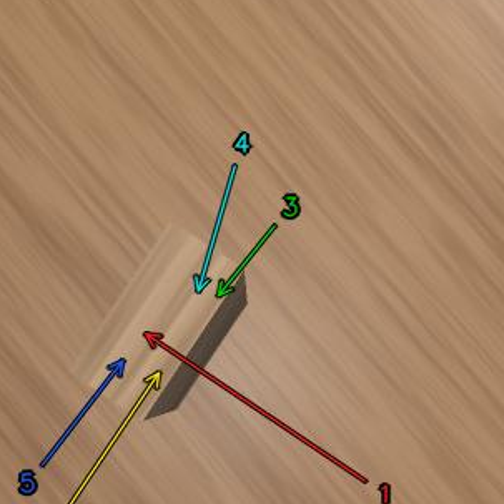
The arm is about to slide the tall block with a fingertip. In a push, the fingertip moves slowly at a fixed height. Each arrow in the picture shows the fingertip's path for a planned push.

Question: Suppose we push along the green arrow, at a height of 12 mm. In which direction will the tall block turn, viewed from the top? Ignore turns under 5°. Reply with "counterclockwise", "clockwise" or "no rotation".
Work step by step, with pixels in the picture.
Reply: The push goes from [274, 225] to [218, 295].
In the picture, it goes mostly down.
The center of mass is at [174, 331]. Projected to the push's height, it's at [183, 337].
The push's line passes through the center of mass.
Pushing down, through the center of mass, slides it with almost no turn.
Answer: no rotation
